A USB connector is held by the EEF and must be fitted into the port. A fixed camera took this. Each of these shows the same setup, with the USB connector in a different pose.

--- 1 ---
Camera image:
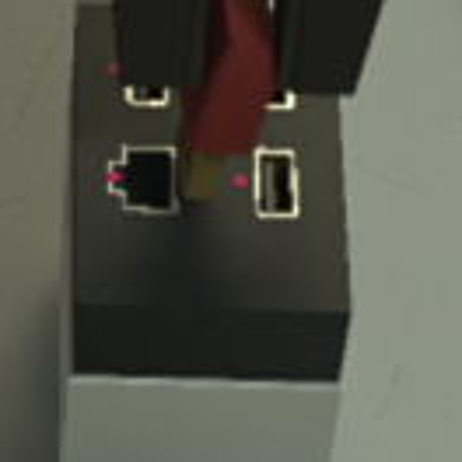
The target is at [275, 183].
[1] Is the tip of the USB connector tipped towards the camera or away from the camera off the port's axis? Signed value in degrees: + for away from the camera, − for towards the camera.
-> -2
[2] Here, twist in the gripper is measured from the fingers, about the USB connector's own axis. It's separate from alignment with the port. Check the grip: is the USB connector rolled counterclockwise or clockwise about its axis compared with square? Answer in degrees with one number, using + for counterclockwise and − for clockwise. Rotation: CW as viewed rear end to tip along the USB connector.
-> 6
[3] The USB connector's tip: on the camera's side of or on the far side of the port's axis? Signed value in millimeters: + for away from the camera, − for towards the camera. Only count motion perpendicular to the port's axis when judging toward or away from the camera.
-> -1
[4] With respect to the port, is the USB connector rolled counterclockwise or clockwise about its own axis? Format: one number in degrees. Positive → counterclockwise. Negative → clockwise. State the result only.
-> 5
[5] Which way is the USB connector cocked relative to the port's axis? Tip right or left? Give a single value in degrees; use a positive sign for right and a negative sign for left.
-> -11
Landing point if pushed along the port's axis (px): [191, 179]

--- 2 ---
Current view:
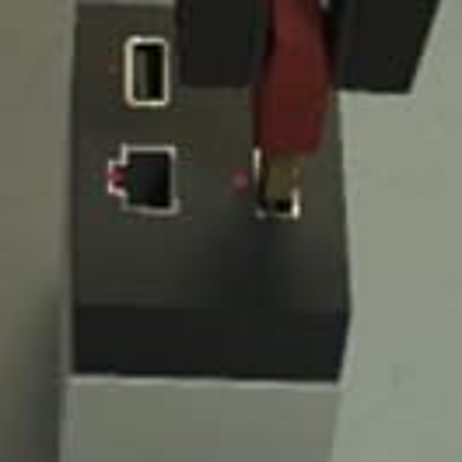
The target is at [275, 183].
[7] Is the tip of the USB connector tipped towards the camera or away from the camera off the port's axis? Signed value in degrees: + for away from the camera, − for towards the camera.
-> 0
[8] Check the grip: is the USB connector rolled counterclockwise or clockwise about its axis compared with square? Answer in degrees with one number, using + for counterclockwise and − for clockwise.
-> 0
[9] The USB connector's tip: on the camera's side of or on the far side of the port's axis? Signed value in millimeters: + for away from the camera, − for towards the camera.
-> 0
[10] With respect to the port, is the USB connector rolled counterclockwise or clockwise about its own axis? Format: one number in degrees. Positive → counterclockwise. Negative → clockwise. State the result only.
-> 0
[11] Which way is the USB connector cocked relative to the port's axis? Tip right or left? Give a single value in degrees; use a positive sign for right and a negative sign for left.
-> 0
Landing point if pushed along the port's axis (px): [275, 183]

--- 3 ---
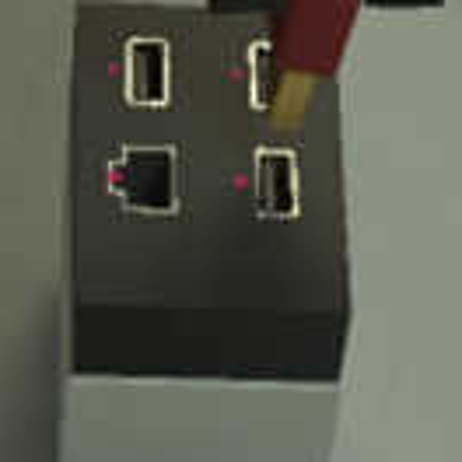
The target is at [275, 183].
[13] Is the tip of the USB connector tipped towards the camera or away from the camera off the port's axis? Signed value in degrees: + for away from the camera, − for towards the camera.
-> -8
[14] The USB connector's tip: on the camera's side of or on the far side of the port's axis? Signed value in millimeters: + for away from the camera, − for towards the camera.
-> 5
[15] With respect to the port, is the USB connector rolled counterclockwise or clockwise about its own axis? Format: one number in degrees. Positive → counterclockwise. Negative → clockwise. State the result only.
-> 0
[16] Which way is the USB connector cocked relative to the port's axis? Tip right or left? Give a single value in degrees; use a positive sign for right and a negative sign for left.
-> -9
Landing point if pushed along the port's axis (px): [272, 157]

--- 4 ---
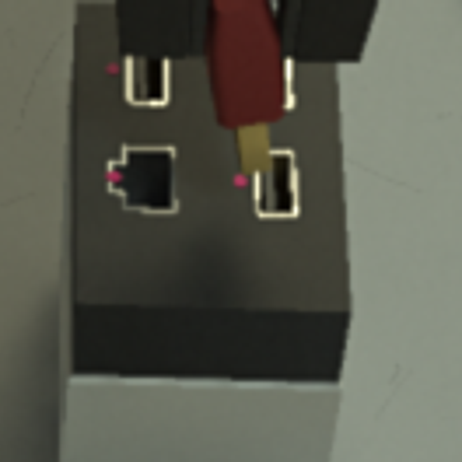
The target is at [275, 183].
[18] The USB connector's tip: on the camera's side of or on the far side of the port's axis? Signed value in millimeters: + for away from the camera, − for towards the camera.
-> -4
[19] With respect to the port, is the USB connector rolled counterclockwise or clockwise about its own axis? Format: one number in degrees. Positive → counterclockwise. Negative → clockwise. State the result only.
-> 7
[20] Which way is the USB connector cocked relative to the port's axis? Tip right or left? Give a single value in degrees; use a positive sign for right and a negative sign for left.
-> 9
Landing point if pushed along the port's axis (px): [244, 201]
